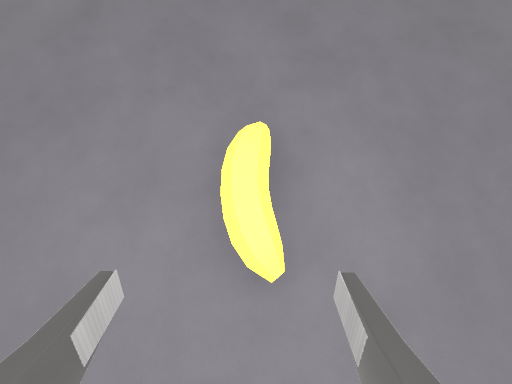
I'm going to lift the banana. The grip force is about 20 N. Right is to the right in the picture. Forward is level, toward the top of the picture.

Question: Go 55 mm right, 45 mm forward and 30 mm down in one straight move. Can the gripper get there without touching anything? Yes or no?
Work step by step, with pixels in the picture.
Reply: Path of the gripper's tip: (228, 283) to (324, 206)
Height above the table: 55 mm to 25 mm
After 68 mm, a finger hits the banana at (235, 223).
Answer: No
